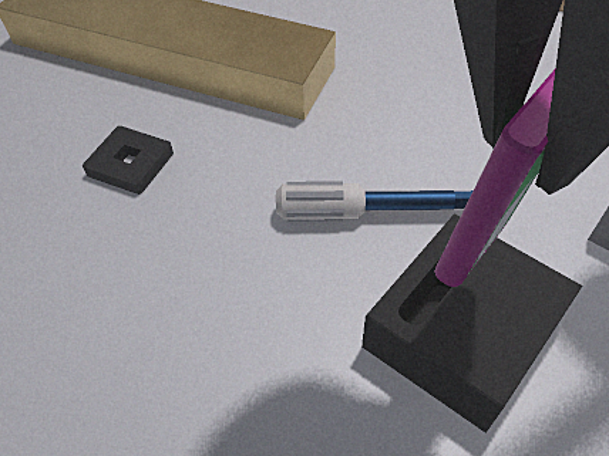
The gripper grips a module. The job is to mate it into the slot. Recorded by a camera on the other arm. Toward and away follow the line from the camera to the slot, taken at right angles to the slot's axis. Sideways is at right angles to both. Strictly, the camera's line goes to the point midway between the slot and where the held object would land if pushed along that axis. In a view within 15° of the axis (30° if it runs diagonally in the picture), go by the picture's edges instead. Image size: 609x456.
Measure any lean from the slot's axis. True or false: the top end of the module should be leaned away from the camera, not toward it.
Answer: True

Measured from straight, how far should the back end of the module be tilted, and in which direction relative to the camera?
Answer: 2°, away from the camera

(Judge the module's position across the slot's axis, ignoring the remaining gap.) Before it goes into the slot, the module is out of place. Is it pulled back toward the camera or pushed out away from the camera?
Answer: Pulled back

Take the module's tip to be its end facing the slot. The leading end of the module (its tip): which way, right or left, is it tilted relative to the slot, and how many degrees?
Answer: Left, 6°

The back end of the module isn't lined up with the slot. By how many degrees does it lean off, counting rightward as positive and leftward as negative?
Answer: +6°

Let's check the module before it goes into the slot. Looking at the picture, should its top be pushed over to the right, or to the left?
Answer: Left

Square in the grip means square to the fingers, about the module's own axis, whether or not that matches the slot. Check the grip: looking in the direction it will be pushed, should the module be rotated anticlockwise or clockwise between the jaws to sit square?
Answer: It should be rotated clockwise between the jaws.

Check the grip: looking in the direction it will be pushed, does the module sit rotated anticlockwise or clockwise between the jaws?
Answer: It sits rotated anticlockwise between the jaws.

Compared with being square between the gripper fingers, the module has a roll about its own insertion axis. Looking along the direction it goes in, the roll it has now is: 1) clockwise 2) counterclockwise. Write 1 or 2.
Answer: 2

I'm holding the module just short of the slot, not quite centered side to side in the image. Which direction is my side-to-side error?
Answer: Rightward.

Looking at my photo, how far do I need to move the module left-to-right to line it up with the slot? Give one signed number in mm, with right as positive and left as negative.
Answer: -8.1 mm

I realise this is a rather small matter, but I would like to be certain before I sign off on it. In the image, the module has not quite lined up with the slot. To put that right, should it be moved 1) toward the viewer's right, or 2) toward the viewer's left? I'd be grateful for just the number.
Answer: 2
